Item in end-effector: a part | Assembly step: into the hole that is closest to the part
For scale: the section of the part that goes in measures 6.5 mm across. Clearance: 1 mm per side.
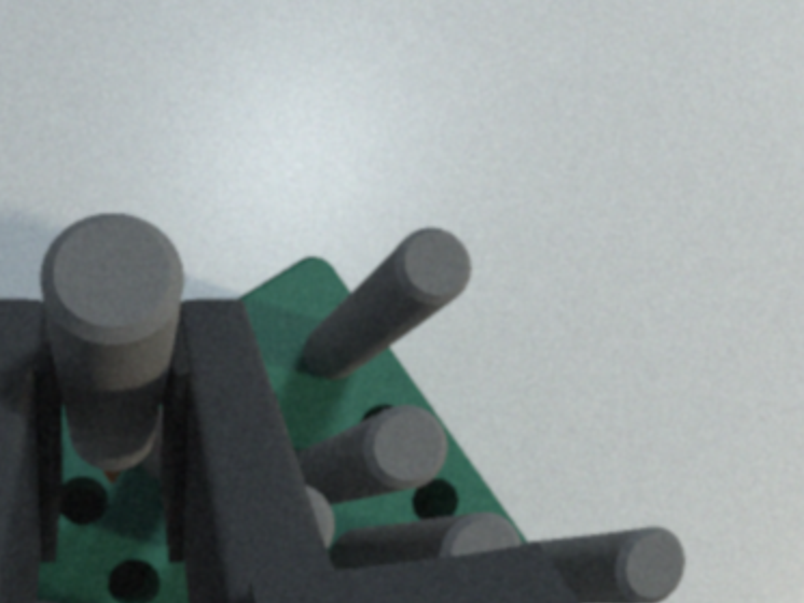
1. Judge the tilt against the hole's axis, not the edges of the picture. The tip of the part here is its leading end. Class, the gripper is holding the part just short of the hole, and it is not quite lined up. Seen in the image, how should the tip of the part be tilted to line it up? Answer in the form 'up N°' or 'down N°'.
up 6°
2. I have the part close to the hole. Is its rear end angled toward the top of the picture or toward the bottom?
Top
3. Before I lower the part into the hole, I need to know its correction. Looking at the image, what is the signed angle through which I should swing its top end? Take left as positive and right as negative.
-2°
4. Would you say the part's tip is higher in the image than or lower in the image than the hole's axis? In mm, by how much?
Higher, 3.1 mm
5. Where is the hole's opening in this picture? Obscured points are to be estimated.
(82, 500)
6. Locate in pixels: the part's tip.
(112, 479)
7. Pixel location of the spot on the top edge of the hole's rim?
(82, 475)
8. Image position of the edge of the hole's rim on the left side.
(56, 500)
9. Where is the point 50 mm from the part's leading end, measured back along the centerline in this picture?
(112, 407)
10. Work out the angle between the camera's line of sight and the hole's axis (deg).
2°
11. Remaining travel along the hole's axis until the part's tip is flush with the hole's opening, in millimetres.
Hard to tell from nearly end-on: roughly 0 to 13 mm. A side view would help.
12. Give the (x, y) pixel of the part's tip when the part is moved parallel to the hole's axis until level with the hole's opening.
(110, 482)
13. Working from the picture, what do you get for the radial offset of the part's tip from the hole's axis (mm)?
5.4 mm
